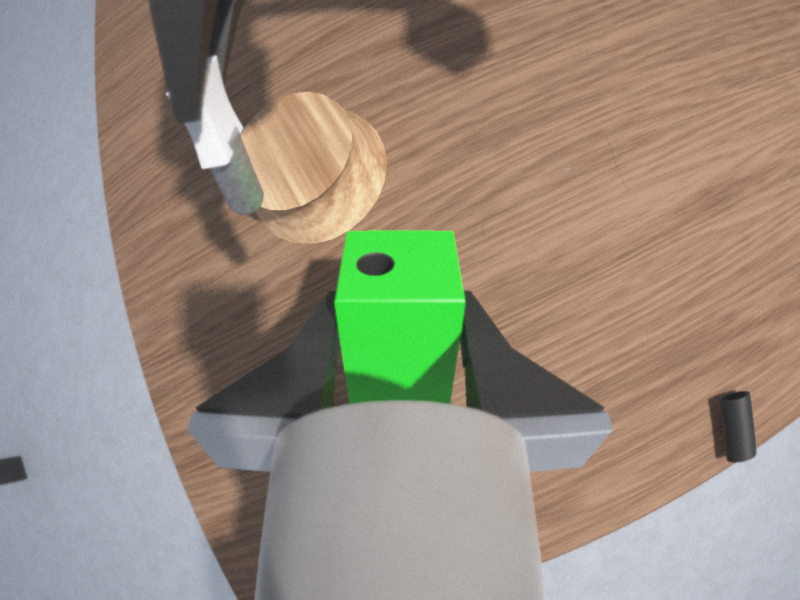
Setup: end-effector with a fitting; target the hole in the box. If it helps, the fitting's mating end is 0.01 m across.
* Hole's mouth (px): (375, 263)
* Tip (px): (248, 204)
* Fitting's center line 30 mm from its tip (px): (207, 110)
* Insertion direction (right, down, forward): [0.00, 0.74, 0.67]
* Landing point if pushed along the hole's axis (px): (265, 278)

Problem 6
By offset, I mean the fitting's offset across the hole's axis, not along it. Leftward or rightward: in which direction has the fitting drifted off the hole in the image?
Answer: Leftward

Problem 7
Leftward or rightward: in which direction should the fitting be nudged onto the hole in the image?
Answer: Rightward

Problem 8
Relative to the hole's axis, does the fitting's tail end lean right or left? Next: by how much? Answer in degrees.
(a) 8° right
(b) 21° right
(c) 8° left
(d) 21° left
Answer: c

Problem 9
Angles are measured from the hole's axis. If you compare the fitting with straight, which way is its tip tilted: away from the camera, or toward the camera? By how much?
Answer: Away from the camera, 12 degrees
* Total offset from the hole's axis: 33 mm
